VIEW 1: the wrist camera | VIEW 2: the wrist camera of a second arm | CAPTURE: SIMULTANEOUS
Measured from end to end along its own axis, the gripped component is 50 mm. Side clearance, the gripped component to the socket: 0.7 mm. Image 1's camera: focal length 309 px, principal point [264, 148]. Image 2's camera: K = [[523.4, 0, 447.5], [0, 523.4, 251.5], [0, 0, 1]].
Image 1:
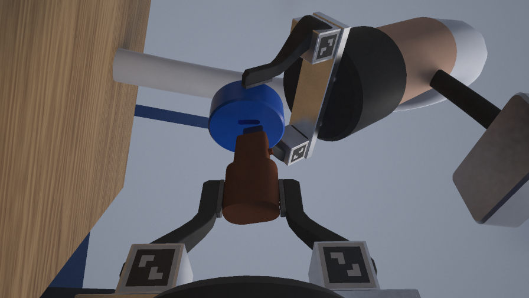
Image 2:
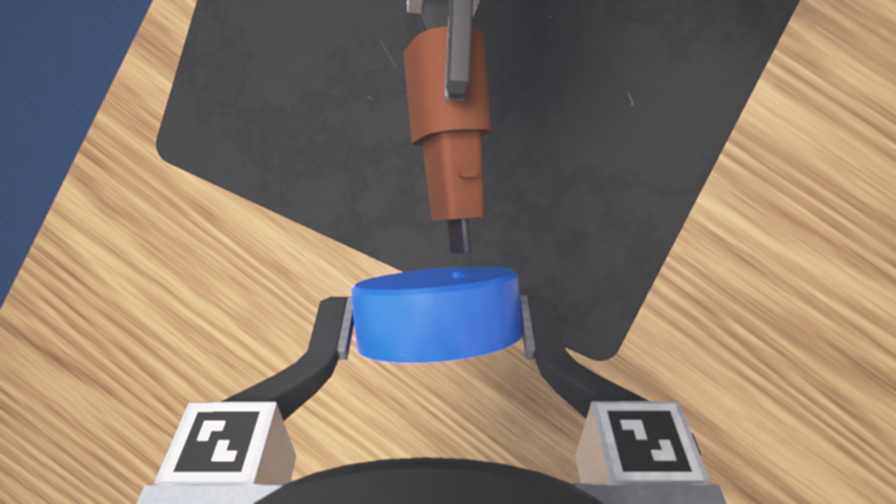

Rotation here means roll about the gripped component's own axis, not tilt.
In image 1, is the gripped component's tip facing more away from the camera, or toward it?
Away
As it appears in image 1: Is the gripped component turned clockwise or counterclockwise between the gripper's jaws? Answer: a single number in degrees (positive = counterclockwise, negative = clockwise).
14.2
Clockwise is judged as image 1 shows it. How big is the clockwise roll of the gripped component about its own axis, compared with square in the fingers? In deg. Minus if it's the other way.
-14.2
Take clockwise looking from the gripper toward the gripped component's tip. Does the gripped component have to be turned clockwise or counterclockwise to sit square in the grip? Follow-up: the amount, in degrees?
Clockwise, 14.2°
